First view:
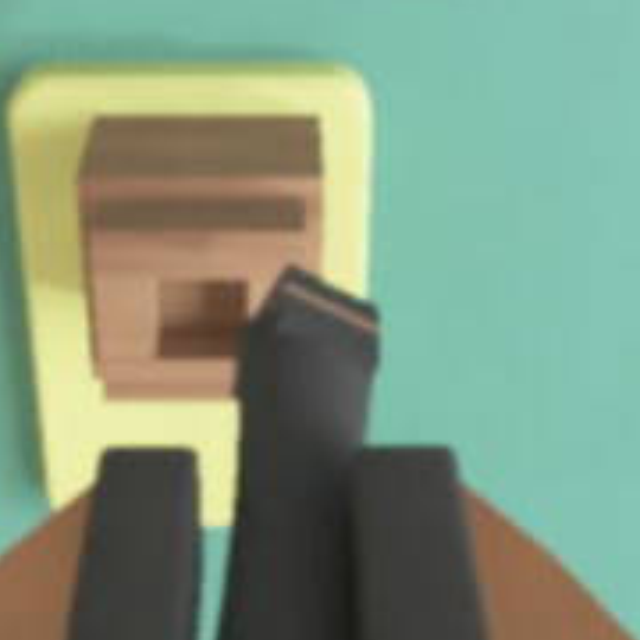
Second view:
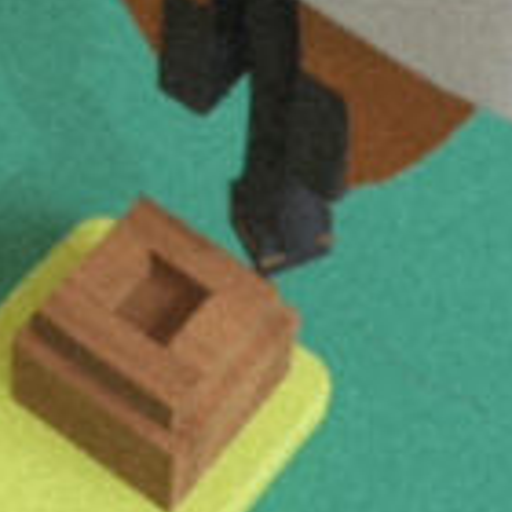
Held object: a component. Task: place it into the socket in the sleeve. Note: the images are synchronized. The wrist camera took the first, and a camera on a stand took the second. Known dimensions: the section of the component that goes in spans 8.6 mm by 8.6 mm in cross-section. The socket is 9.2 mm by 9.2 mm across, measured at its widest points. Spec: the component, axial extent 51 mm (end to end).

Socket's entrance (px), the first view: (200, 320)
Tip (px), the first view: (308, 318)
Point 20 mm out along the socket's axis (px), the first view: (187, 466)
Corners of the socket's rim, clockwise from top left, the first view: (149, 279), (248, 279), (249, 359), (153, 359)
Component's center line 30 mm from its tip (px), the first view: (289, 601)
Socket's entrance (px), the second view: (157, 297)
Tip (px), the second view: (279, 239)
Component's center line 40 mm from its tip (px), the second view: (284, 16)
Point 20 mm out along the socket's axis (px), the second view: (164, 201)
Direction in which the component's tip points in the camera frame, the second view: [0.03, 0.71, 0.70]
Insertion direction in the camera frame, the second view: [-0.03, 0.69, 0.72]
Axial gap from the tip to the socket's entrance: 12 mm
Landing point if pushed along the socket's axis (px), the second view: (272, 294)
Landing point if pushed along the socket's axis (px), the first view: (306, 243)
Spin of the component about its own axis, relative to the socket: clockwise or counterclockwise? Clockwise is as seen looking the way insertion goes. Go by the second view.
Clockwise
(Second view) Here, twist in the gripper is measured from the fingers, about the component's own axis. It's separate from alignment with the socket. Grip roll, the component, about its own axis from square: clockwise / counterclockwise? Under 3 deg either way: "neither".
Clockwise
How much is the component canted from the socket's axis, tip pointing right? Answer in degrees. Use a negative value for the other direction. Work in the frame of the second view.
+3
